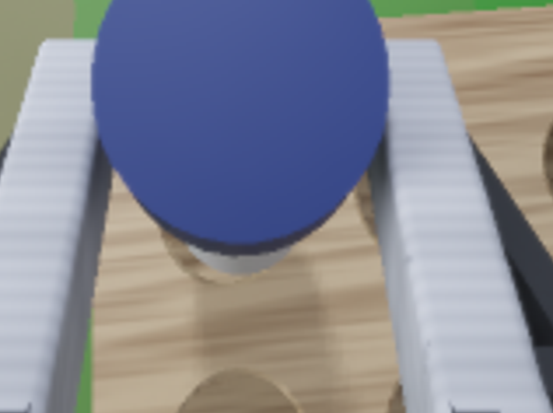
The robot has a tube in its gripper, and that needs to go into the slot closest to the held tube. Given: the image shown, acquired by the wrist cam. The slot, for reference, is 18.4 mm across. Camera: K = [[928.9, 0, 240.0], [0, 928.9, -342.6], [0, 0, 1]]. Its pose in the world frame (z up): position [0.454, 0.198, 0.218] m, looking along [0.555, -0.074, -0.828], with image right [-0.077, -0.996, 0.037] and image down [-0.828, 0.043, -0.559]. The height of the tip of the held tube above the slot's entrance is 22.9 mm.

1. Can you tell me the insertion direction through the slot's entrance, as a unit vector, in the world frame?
[0.00, 0.00, -1.00]

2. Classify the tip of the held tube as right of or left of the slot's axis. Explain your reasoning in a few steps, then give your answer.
Tip at x=240, y=193, slot at x=225, y=205
Gap along the axis ≈ 22.9 mm
Pushed straight in, it lands at x=234, y=206
Its miss has a component of 9.3 px right
Scale that way ≈ 6.91 px/mm
Offset = 9.3 / 6.91 = 1.3 mm
=> Right

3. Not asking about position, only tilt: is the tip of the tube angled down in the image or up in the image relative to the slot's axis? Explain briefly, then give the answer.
Tip at x=240, y=193
50 mm back along its center line: x=240, y=111
If it were straight, that would be at x=263, y=142
The difference has a component of 31.2 px up in the image
At about 13.81 px/mm, that's 31.2 / 13.81 = 2.3 mm
Its upper end leans asin(2.3 / 50) = 3° that way, so its tip points down in the image
=> Down

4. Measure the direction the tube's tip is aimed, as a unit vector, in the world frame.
[-0.05, -0.03, -1.00]

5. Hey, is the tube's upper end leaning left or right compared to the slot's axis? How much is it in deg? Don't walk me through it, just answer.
Left, 2°

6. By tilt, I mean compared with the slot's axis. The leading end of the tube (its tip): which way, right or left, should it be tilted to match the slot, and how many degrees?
Left, 2°

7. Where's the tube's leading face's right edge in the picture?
x=302, y=193

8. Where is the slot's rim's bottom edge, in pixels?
x=224, y=281

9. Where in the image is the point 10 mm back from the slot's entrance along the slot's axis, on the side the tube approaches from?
x=227, y=200

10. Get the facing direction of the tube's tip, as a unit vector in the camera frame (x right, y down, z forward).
[0.00, 0.60, 0.80]

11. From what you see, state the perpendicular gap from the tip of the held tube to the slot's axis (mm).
1.4 mm
